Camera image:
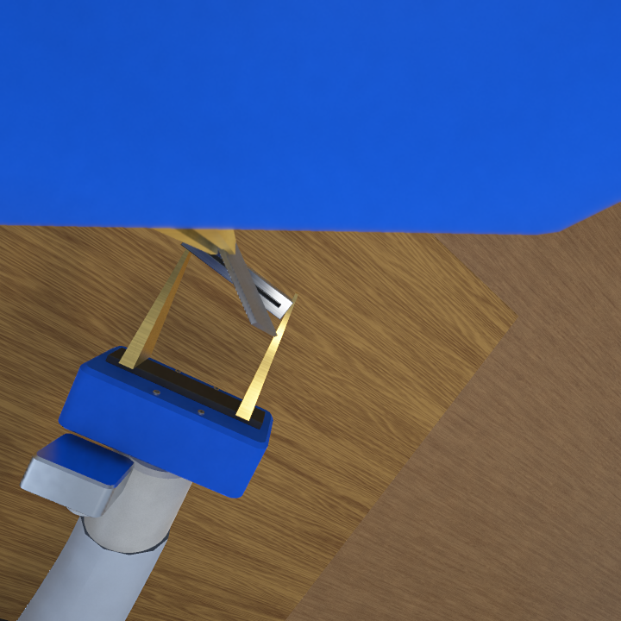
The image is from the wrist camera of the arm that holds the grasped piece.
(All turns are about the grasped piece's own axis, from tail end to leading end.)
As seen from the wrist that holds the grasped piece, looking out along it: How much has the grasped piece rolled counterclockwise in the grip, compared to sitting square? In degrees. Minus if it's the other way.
+25

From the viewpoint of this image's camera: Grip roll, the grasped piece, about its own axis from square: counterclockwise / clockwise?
Counterclockwise

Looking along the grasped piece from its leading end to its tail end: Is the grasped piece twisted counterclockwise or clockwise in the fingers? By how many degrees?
Clockwise, 25 degrees

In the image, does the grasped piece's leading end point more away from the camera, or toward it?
Away
